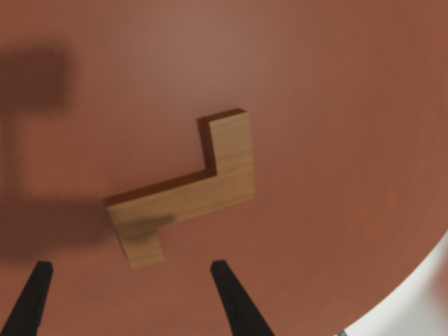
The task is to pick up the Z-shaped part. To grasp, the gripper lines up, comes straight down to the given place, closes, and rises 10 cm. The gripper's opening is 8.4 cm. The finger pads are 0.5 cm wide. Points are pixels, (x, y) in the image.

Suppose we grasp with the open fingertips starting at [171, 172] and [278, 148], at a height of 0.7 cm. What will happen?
It's held firmly, and lifts cleanly.
